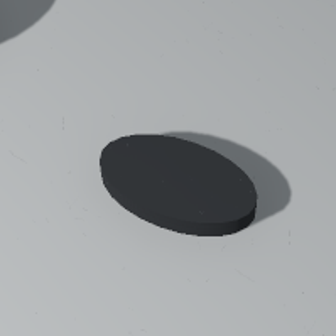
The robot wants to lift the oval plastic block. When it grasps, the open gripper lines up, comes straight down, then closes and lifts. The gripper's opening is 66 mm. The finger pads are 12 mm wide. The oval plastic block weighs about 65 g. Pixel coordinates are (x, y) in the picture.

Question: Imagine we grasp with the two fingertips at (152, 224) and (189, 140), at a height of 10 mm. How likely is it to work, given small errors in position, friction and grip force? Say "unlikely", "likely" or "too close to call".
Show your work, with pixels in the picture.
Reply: Way in: clear.
The fingers overlap it by 6 mm from their tips.
Width at the pads: 55 mm
Once gripped, the pads press on it head-on.
Weight: about 65 g
Center of mass: (177, 184), 4 mm horizontally from the middle of where it's gripped
The pads can hold that.
Answer: likely
